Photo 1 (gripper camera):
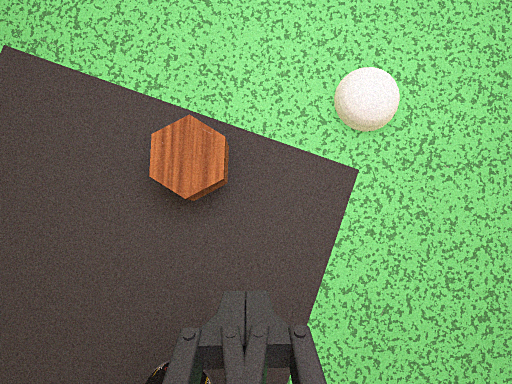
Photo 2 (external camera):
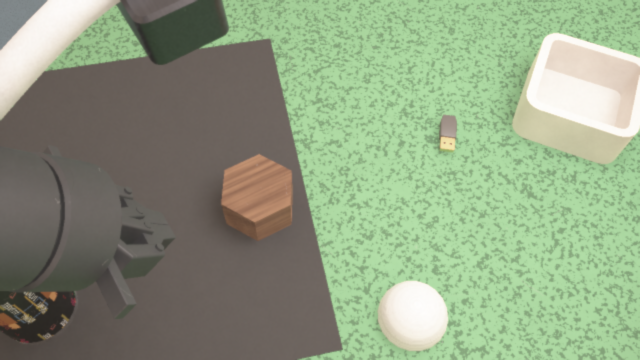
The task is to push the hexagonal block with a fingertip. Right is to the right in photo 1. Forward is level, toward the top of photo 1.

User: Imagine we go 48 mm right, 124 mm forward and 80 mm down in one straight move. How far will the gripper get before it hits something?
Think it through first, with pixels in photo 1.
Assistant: Path of the gripper's tip: (246, 302) to (318, 92)
Height above the table: 115 mm to 35 mm
Nothing is in the way.
Answer: All the way
